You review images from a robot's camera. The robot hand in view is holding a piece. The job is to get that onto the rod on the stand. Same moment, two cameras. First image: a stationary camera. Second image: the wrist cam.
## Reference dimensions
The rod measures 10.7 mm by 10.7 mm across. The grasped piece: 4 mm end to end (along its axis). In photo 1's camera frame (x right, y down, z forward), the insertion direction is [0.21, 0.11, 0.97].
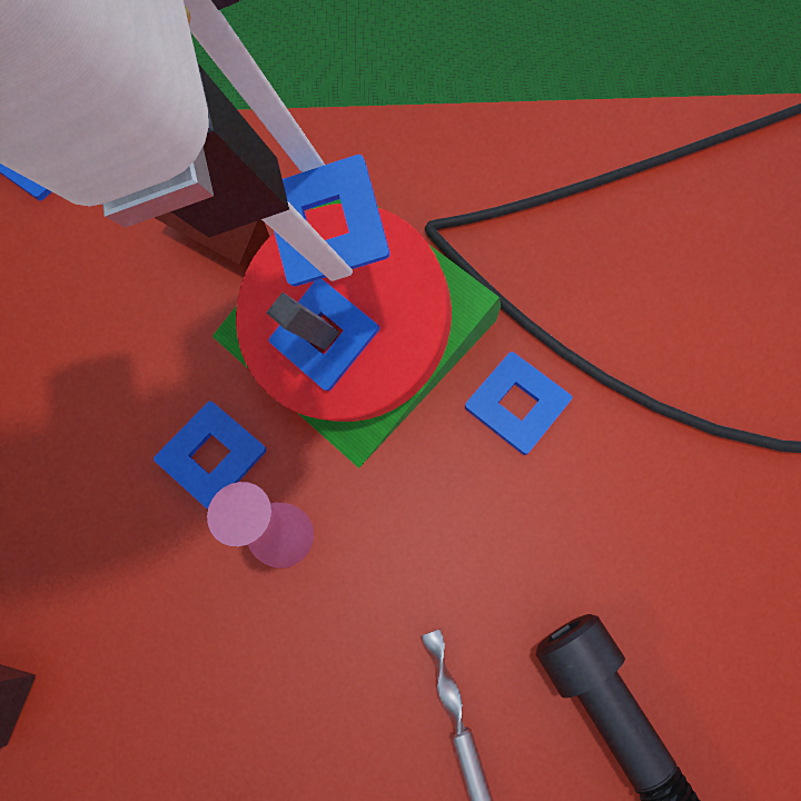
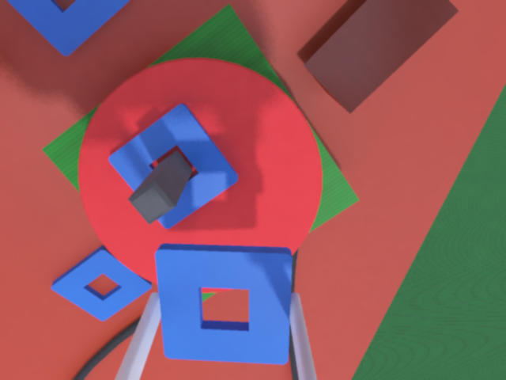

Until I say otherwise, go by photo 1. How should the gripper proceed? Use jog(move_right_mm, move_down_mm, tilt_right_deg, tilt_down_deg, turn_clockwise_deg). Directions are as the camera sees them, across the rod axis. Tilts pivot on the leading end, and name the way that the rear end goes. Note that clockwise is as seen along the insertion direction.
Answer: jog(-21.9, 29.6, -5, -4, -35)
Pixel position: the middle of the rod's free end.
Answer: [282, 309]
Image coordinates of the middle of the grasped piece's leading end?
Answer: [327, 223]
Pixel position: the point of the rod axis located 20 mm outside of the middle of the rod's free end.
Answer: [258, 296]
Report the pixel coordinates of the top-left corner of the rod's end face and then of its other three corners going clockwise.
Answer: [281, 295], [295, 307], [282, 323], [268, 311]
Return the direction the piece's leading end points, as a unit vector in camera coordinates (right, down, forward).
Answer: [0.12, 0.04, 0.99]
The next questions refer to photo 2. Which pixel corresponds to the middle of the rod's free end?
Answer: [150, 204]
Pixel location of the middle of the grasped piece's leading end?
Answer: [226, 301]
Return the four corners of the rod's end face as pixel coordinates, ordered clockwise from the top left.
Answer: [132, 201], [152, 187], [168, 207], [148, 221]
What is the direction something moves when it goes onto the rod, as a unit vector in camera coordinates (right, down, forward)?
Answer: [-0.02, -0.29, 0.96]
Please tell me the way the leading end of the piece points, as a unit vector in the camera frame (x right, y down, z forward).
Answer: [0.07, -0.35, 0.93]
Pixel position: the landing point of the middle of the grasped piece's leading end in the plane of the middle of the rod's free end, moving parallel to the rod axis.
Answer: [227, 285]
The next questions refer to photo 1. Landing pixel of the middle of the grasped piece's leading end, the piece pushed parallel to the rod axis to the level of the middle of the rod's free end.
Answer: [336, 232]
